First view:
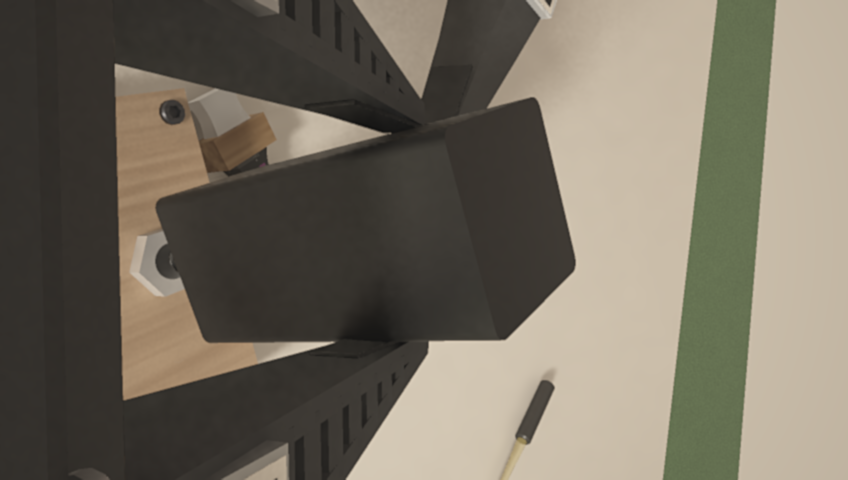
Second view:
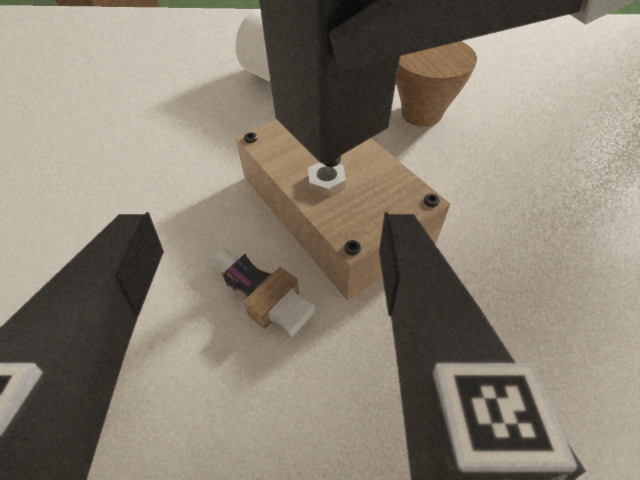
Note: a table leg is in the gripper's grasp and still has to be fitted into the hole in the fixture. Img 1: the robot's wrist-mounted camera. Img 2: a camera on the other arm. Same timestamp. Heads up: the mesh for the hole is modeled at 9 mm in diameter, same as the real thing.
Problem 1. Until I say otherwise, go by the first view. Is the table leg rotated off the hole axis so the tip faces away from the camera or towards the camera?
Towards
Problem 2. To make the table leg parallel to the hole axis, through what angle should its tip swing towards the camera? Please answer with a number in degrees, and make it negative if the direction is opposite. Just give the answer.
-2
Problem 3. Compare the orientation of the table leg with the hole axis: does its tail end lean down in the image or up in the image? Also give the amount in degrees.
6° up
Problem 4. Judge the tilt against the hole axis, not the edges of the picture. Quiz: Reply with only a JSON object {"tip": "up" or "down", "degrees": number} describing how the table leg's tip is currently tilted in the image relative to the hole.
{"tip": "down", "degrees": 6}
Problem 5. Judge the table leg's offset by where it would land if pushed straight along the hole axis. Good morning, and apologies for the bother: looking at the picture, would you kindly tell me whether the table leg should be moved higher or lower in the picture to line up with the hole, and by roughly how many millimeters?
Lower, by 1 mm
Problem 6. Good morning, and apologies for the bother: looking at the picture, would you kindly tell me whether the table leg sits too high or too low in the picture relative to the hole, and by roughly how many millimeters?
Too high, by 1 mm
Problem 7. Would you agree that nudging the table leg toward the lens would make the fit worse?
Yes
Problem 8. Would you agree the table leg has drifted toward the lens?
Yes
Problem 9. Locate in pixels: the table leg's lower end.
[183, 257]
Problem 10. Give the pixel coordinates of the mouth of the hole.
[172, 260]
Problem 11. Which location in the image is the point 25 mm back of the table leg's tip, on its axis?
[251, 247]
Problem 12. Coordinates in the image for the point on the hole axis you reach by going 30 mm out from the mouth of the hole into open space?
[247, 263]
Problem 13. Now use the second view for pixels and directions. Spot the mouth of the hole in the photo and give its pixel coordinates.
[326, 173]
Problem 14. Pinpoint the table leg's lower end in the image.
[331, 160]
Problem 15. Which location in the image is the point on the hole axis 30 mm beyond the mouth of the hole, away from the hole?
[326, 113]
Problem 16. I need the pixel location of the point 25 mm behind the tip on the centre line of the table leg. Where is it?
[331, 112]
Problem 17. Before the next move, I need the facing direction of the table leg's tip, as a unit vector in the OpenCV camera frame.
[0.02, 0.51, 0.86]
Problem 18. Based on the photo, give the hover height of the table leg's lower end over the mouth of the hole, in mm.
8
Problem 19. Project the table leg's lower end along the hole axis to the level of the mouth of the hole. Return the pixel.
[330, 174]
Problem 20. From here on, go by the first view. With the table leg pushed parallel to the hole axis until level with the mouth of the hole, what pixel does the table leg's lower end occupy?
[166, 257]
